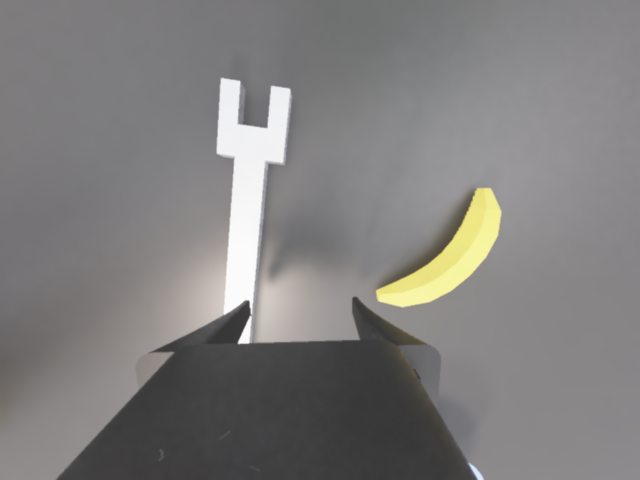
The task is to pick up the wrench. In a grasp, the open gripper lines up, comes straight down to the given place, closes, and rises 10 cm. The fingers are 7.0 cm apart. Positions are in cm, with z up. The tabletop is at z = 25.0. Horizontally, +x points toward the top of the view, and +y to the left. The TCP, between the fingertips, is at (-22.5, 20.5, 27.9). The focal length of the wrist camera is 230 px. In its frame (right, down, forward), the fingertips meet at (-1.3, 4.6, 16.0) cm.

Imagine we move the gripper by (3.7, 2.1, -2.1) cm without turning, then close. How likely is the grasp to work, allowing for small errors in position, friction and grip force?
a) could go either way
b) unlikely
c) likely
a

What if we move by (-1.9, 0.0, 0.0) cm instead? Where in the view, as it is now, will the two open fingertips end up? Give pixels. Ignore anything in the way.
(252, 332) and (351, 329)

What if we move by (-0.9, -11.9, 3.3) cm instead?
(447, 345) and (567, 342)

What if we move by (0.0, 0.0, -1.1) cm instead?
(254, 300) and (349, 298)

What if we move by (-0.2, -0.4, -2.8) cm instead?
(265, 293) and (351, 291)

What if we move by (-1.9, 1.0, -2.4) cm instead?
(247, 315) and (334, 313)
